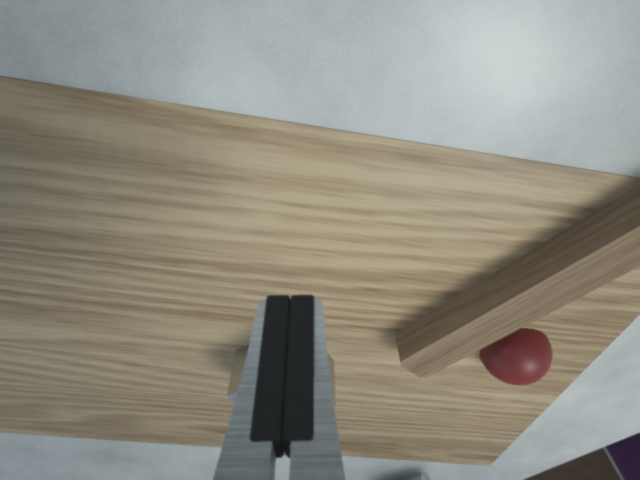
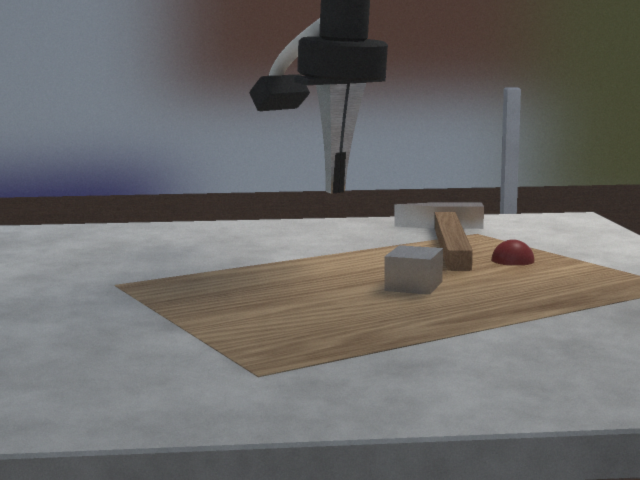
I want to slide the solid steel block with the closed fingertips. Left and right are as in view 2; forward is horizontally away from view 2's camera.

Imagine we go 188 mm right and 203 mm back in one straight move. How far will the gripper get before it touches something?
All the way
